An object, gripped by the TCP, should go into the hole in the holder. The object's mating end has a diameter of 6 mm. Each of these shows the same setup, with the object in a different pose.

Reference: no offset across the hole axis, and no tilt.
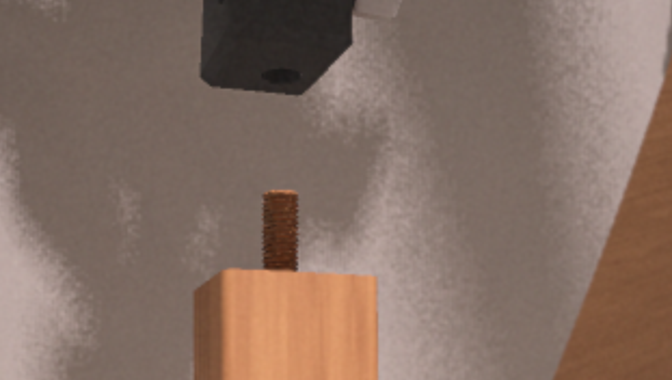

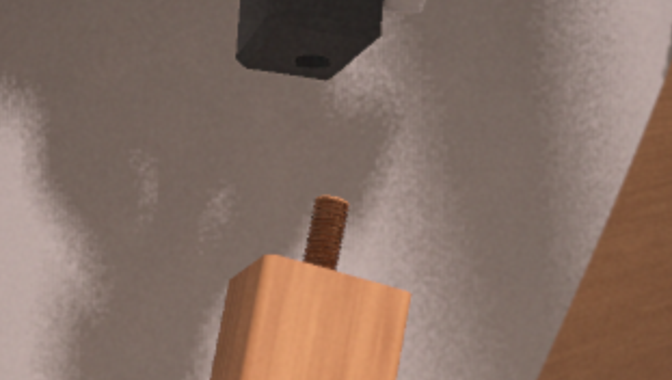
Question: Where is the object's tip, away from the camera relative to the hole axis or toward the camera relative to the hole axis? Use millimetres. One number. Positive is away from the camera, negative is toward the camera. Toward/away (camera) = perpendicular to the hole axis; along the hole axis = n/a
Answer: -6.1
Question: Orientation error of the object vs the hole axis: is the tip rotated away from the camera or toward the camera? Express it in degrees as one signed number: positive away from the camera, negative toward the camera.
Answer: +6.5
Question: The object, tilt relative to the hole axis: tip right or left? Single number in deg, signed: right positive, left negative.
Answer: +8.6
